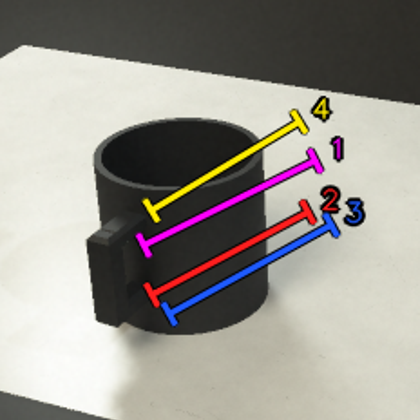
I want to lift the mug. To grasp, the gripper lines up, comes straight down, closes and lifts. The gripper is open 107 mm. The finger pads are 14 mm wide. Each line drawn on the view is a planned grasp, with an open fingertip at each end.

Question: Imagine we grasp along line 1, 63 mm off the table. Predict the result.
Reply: A finger catches its edge, and pushes it aside.
